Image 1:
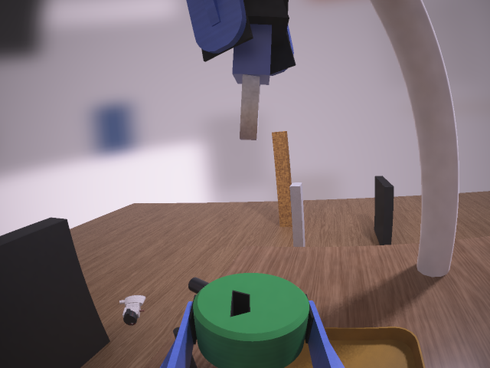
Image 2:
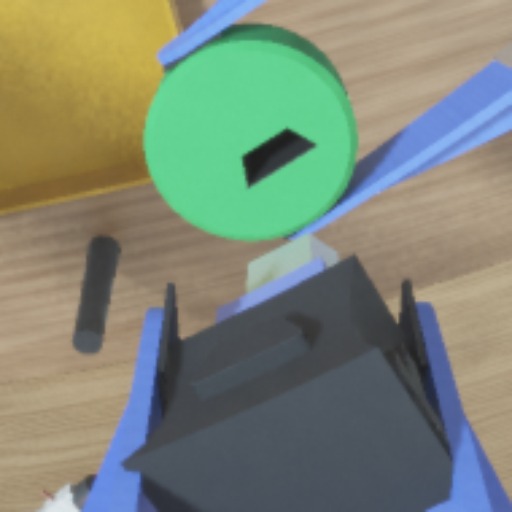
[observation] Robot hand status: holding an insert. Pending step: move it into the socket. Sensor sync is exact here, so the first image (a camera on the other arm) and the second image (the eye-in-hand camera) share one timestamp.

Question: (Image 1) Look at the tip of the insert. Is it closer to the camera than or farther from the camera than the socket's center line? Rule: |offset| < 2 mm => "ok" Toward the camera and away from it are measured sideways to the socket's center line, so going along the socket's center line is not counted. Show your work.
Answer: Image 1: tip at (249, 139), socket at (240, 302)
Image 2: tip at (285, 260), socket at (273, 154)
Let g be the gap along the axis, d the offset away from image 1's camera, and s the offset to the right in image 1
s ≈ 3.2 mm
In image 1 it looks 49.5 mm out along the axis: 0.81 g + 0.58 d - 0.01 s = 49.5
In image 2 it looks 1.3 mm across the axis (right is positive): -0.85 d - 0.52 s = 1.3
Solving: g = 63.6 mm, d = -3.5 mm
Answer: closer

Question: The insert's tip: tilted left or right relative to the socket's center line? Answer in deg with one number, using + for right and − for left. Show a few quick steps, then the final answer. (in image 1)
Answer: Tip at (249, 139)
30 mm back along its center line: (253, 49)
If it were straight, that would be at (249, 50)
The difference has a component of 4.3 px right
At about 3.05 px/mm, that's 4.3 / 3.05 = 1.4 mm
Its back end leans asin(1.4 / 30) = 3° that way, so its tip points left
Answer: -3

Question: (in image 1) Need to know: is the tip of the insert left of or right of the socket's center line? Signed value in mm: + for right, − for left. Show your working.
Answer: Tip at (249, 139), socket at (240, 302)
Gap along the axis ≈ 63.4 mm
Pushed straight in, it lands at (248, 307)
Its miss has a component of 8.0 px right
Scale that way ≈ 2.53 px/mm
Offset = 8.0 / 2.53 = 3.2 mm
Answer: 3.2
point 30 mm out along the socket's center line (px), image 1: (240, 234)
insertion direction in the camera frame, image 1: [0.00, 0.99, 0.17]
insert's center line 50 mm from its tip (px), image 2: (295, 433)
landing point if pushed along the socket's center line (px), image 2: (278, 135)

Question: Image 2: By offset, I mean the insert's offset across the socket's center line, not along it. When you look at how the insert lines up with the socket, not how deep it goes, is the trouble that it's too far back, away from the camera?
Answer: No

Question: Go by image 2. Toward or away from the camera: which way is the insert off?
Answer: Toward the camera

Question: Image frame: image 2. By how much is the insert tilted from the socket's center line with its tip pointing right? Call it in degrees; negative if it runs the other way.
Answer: 0
